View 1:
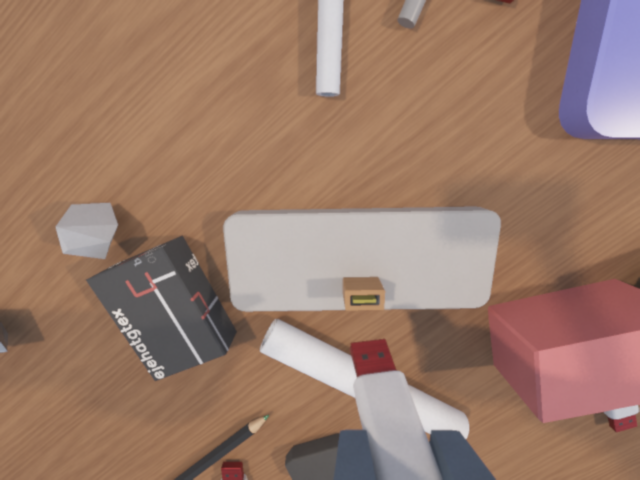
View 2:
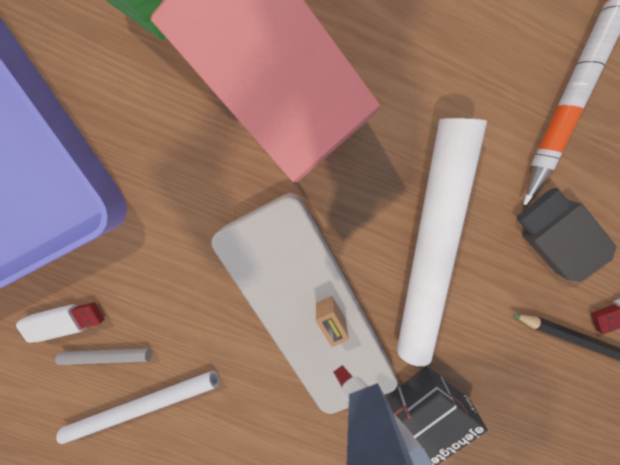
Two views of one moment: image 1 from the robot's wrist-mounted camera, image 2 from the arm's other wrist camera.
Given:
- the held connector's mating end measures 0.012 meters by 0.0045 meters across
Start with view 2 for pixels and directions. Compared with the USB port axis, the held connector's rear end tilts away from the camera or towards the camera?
Towards
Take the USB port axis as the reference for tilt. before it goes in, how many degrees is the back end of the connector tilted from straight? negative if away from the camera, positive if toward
+17°
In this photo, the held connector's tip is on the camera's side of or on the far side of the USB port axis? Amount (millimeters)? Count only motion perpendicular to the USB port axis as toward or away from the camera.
2.1 mm to the far side
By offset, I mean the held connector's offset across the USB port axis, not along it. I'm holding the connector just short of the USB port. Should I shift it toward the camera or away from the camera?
I should shift it toward the camera.
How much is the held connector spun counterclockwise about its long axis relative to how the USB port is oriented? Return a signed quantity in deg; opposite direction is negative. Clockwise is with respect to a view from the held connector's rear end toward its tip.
-1
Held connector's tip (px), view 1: [367, 343]
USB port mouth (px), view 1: [365, 300]
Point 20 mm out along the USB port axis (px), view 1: [373, 326]
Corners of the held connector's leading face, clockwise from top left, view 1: [350, 342], [385, 338], [383, 345], [349, 349]
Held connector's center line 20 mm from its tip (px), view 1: [386, 406]
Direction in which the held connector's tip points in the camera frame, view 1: [-0.15, -0.63, 0.76]
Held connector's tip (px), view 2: [344, 381]
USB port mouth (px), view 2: [332, 330]
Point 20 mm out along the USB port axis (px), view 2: [334, 362]
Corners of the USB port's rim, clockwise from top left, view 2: [321, 321], [331, 317], [343, 338], [333, 342]
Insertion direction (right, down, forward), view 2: [0.03, -0.31, 0.95]
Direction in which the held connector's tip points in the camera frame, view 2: [-0.27, 0.01, 0.96]
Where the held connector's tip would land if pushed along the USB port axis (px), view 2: [339, 333]
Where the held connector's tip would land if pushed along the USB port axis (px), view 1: [357, 304]
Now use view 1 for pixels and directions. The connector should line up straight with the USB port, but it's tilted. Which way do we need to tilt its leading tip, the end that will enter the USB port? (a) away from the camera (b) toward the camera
a
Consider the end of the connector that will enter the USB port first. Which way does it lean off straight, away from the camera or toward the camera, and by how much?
Toward the camera, 25°
